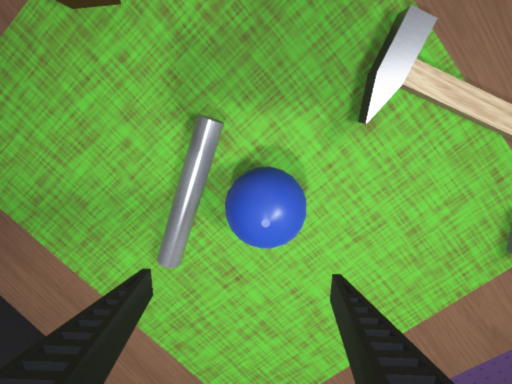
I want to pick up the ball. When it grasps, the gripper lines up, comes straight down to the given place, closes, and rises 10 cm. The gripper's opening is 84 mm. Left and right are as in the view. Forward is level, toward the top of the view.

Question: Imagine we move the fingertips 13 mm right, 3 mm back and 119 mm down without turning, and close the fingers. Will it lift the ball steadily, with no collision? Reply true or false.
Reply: true
